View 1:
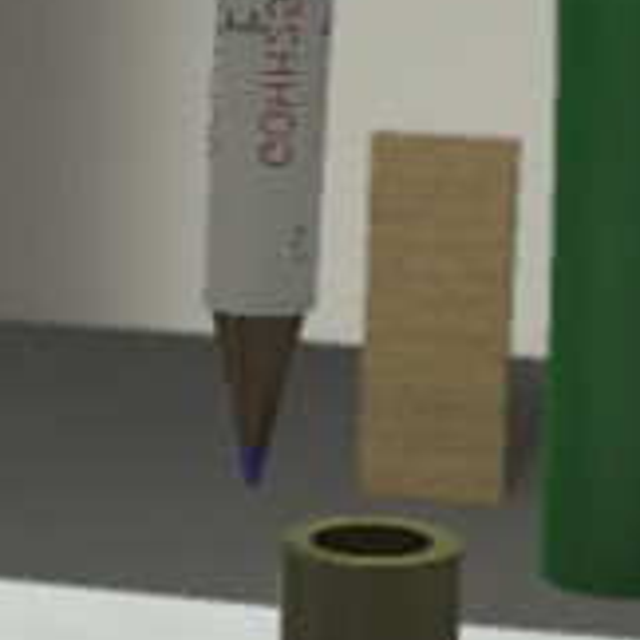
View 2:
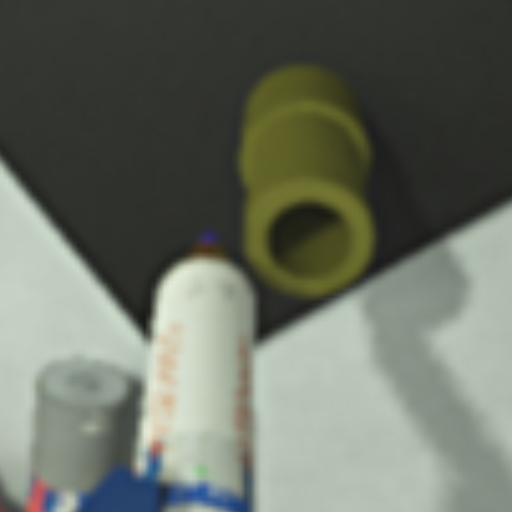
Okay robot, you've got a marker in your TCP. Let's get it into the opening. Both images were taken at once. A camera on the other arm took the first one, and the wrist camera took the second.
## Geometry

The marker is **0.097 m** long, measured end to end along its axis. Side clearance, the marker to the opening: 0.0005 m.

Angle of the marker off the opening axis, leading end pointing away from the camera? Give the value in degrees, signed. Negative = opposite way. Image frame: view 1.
1

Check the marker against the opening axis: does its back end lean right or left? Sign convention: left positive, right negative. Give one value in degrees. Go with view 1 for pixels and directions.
-1

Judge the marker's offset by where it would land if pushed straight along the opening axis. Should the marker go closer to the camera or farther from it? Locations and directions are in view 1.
Closer
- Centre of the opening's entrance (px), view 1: (371, 540)
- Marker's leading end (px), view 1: (251, 485)
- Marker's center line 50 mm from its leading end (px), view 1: (268, 114)
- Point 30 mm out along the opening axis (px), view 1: (378, 315)
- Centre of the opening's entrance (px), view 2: (309, 240)
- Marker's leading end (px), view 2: (210, 237)
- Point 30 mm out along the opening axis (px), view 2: (312, 316)
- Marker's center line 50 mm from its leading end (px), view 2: (201, 385)
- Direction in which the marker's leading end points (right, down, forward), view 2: [-0.05, -0.59, 0.81]
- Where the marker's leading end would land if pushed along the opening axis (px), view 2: (211, 226)
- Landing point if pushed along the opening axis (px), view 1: (251, 519)
